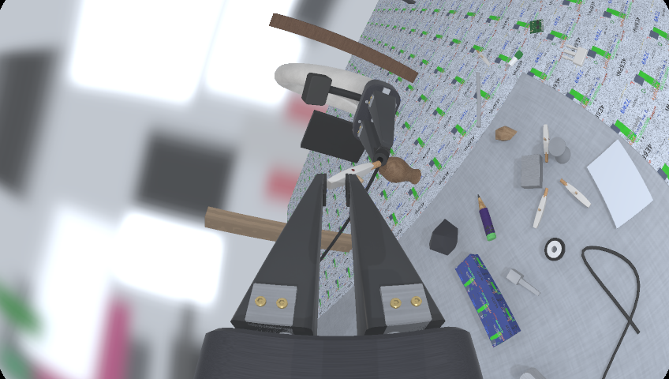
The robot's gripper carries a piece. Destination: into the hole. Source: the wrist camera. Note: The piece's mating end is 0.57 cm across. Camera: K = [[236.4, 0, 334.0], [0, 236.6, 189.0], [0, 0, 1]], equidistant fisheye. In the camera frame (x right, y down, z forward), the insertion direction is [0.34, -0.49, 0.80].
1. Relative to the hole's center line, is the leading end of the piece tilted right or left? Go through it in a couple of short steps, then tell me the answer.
Leading end at (378, 163)
50 mm back along its center line: (341, 179)
If it were straight, that would be at (366, 190)
The difference has a component of 27.8 px left
At about 1.31 px/mm, that's 27.8 / 1.31 = 21.2 mm
Its tail end leans asin(21.2 / 50) = 25° that way, so its leading end points right
So: right
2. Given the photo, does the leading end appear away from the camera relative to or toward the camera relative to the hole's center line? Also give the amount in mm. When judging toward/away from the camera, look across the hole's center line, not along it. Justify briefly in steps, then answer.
Leading end at (378, 163), hole at (380, 159)
Gap along the axis ≈ 14.6 mm
Pushed straight in, it lands at (381, 157)
Its miss has a component of 2.6 px toward the camera
Scale that way ≈ 0.92 px/mm
Offset = 2.6 / 0.92 = 2.8 mm
So: 2.8 mm toward
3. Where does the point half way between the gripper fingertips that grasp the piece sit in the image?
(336, 179)
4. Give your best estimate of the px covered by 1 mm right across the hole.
1.0
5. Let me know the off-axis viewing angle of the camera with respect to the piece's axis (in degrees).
39
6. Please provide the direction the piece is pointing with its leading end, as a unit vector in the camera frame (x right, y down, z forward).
[0.71, -0.32, 0.62]
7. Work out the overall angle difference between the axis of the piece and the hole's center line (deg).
26
